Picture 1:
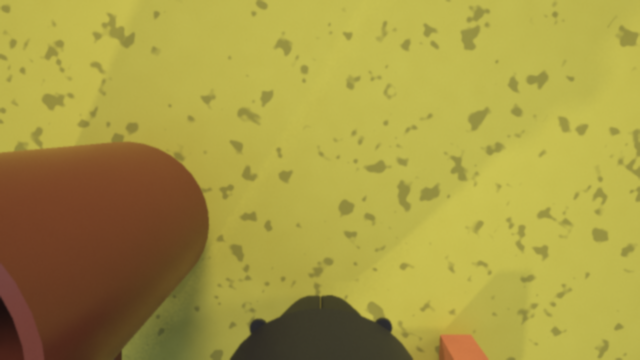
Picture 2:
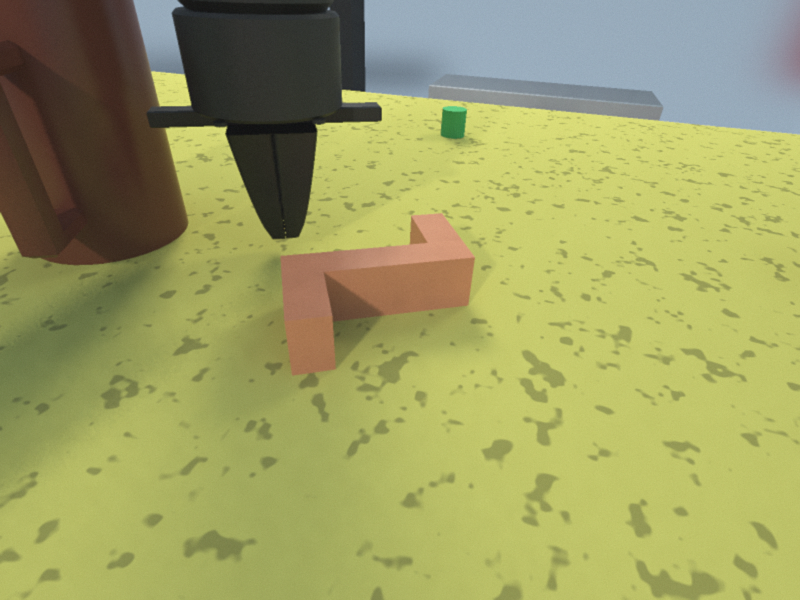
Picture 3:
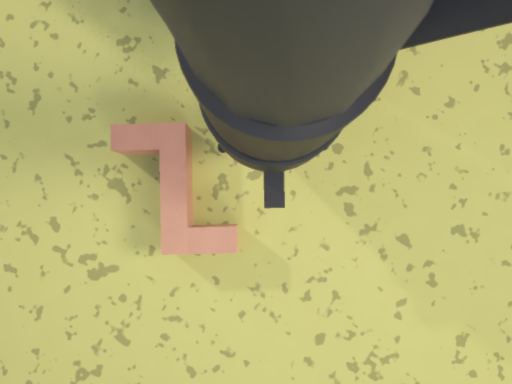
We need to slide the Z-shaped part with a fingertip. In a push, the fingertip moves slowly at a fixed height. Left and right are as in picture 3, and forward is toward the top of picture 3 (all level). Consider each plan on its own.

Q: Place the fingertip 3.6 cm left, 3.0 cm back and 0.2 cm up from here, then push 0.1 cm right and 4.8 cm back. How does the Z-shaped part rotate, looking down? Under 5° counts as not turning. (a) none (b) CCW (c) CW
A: c

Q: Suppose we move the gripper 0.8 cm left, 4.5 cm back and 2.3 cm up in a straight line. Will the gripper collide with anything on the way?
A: No.

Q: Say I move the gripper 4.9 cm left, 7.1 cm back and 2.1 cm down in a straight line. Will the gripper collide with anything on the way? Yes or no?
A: Yes

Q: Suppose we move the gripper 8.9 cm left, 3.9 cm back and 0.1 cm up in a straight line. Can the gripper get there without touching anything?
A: No.

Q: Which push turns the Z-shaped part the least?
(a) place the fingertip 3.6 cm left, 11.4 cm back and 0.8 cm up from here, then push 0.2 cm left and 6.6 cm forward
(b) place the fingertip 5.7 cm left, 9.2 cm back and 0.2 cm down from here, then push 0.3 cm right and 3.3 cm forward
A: (b)

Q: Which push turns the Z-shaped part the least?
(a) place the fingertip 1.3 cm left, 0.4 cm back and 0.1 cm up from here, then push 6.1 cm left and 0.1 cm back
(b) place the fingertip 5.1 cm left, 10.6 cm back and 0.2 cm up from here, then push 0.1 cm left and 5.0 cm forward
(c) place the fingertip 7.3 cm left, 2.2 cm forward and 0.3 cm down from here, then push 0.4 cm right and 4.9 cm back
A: (b)
